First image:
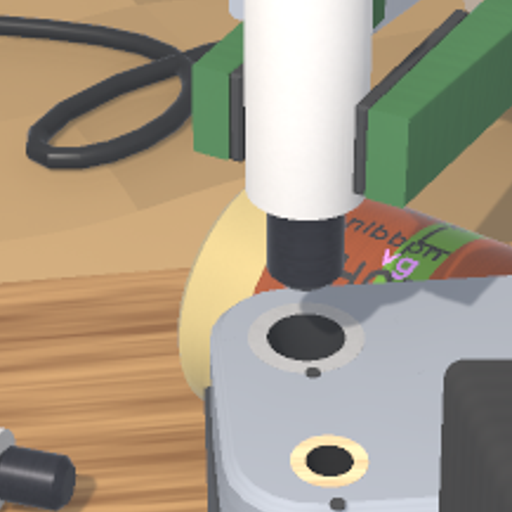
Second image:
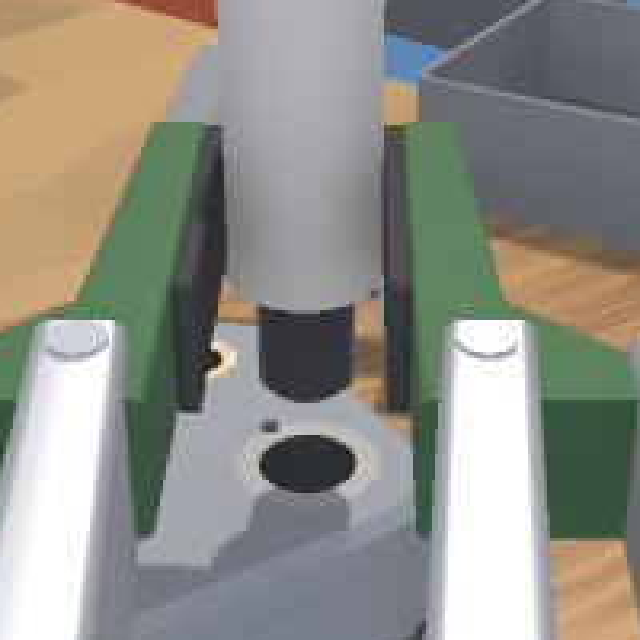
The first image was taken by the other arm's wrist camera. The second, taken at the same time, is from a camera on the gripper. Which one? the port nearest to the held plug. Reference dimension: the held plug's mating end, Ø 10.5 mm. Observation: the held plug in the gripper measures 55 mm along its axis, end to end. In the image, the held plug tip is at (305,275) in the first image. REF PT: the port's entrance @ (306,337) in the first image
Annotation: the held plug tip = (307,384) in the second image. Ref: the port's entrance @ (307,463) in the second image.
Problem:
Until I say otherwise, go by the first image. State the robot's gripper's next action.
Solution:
It's lined up and straight, so slide it straight in.
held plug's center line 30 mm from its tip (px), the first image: (307,80)
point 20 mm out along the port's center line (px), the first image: (306,216)
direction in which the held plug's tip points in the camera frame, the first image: [0.03, 0.86, 0.52]
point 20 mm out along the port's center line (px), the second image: (304,308)
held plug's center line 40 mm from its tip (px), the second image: (301,37)
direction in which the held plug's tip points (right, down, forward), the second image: [0.00, 0.89, 0.46]
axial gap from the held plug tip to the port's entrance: 10.4 mm
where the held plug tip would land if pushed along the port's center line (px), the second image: (308,462)
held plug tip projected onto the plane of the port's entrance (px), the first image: (305,337)
